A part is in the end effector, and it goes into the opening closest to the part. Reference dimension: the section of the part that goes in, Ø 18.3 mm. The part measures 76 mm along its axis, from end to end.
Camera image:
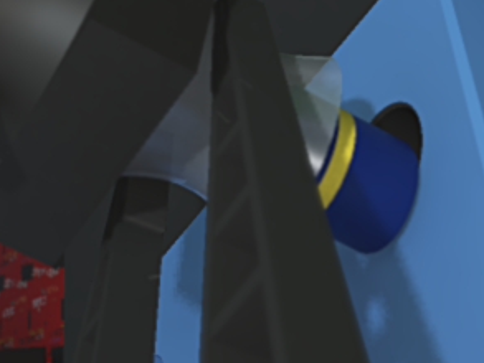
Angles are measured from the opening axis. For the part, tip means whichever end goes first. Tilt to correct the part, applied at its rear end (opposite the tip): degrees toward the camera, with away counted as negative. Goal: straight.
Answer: 4°

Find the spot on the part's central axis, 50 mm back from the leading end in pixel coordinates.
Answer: [106, 55]

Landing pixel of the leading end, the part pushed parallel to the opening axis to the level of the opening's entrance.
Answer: [391, 200]

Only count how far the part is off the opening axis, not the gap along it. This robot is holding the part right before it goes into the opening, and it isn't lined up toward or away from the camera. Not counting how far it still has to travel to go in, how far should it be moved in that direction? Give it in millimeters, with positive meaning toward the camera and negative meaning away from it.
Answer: -6 mm

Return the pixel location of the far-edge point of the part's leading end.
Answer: [364, 188]

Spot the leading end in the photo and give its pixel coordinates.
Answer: [386, 198]

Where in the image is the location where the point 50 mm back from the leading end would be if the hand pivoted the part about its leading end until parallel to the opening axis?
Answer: [98, 80]

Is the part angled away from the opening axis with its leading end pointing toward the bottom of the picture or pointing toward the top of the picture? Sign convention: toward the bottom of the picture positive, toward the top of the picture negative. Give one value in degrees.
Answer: 4

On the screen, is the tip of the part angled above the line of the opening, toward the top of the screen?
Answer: No
